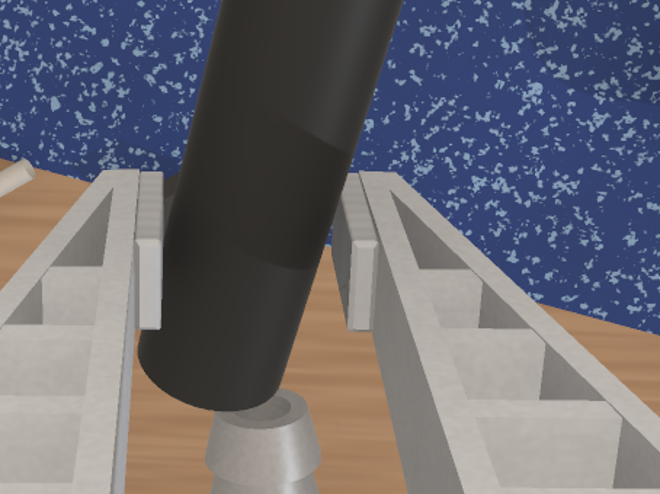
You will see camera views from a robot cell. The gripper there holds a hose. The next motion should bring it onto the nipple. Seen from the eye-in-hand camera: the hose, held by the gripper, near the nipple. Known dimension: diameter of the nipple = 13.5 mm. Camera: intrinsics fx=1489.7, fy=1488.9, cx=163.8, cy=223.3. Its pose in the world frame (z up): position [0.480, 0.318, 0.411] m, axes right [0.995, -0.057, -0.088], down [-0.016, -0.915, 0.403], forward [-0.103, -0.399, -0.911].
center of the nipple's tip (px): (261, 407)
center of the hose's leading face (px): (209, 362)
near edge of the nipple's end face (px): (263, 429)
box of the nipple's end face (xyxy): [215, 386, 307, 429]
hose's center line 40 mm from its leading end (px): (298, 44)
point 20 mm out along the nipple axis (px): (256, 243)
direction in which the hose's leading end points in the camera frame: [-0.19, 0.80, 0.56]
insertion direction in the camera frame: [0.05, 0.94, 0.35]
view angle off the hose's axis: 51.1°
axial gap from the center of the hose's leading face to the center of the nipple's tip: 7.9 mm
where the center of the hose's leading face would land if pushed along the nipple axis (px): (212, 426)
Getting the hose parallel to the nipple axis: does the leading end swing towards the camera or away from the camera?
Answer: towards
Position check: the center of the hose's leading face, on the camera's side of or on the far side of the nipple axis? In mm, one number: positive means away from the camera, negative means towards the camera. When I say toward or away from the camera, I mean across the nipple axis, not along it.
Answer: -4.4
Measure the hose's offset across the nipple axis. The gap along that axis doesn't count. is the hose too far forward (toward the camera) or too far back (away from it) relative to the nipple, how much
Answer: too far forward, 4.4 mm
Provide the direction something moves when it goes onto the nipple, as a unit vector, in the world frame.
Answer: [0.00, -1.00, 0.06]
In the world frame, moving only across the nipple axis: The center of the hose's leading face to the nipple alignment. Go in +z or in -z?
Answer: -z
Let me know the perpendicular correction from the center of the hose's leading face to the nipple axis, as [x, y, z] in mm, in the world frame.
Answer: [5.3, -0.3, -4.7]
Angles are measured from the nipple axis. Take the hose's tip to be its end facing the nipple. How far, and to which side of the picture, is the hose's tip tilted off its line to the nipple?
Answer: 14.5° to the left
